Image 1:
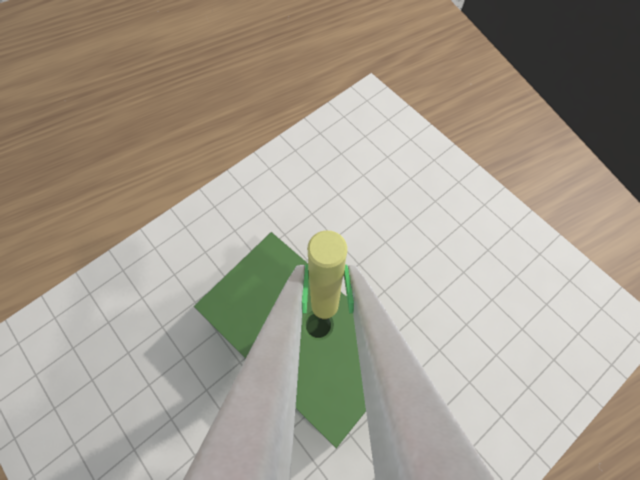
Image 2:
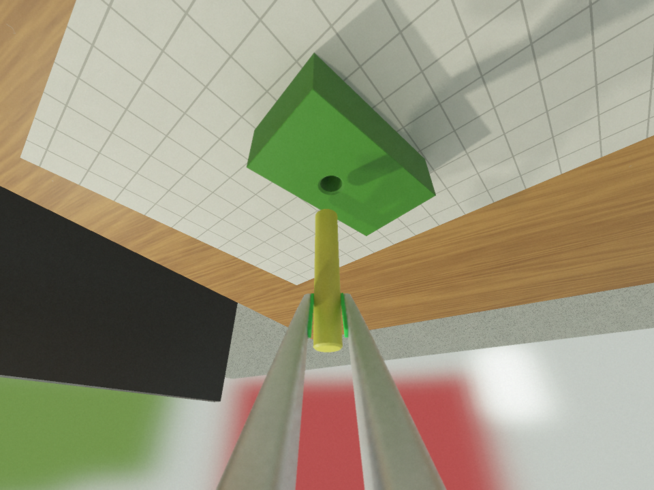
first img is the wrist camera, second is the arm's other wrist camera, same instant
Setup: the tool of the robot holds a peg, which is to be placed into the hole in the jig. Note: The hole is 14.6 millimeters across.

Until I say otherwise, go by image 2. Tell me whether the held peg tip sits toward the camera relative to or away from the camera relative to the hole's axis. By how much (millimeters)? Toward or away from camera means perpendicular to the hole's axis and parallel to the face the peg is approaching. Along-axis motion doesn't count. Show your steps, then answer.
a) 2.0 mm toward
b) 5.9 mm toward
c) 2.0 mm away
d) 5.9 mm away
Leading end at (326, 215), hole at (331, 185)
Gap along the axis ≈ 20.3 mm
Pushed straight in, it lands at (326, 192)
Its miss has a component of 6.4 px away from the camera
Scale that way ≈ 1.08 px/mm
Offset = 6.4 / 1.08 = 5.9 mm
So: d

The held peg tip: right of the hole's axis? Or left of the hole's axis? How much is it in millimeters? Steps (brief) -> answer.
Leading end at (326, 215), hole at (331, 185)
Gap along the axis ≈ 20.3 mm
Pushed straight in, it lands at (326, 192)
Its miss has a component of 5.4 px left
Scale that way ≈ 1.49 px/mm
Offset = 5.4 / 1.49 = 3.6 mm
So: left, 3.6 mm
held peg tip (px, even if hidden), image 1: (324, 305)
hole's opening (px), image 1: (318, 324)
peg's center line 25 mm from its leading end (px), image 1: (325, 292)
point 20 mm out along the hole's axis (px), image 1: (318, 317)
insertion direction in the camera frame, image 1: [0.00, 0.39, 0.92]
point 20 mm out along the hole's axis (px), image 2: (331, 208)
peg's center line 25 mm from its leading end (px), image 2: (326, 247)
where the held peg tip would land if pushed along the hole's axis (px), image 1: (324, 314)
